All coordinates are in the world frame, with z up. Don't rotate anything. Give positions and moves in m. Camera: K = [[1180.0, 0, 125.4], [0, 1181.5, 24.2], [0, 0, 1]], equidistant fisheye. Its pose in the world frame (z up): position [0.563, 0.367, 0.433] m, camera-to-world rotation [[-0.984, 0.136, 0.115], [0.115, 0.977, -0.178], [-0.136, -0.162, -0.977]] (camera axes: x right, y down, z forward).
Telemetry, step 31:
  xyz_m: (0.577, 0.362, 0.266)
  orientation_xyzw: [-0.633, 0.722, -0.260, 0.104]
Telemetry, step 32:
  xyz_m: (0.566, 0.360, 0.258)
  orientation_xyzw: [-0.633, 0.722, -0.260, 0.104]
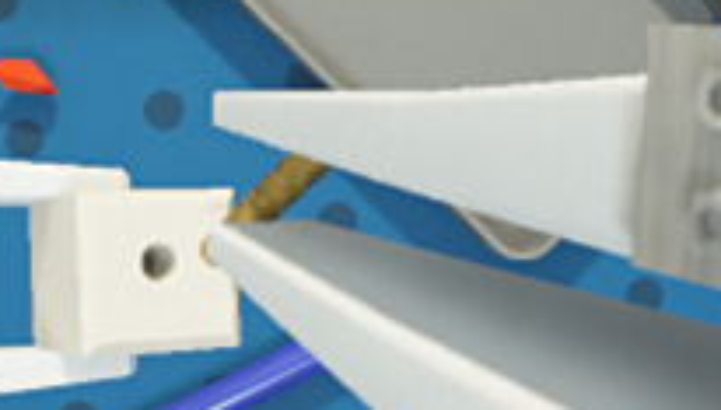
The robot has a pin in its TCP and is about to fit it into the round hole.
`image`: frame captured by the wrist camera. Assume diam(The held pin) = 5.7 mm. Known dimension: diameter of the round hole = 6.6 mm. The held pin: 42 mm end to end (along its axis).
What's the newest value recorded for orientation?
[-0.633, 0.722, -0.260, 0.104]

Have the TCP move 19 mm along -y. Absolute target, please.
(0.566, 0.341, 0.258)
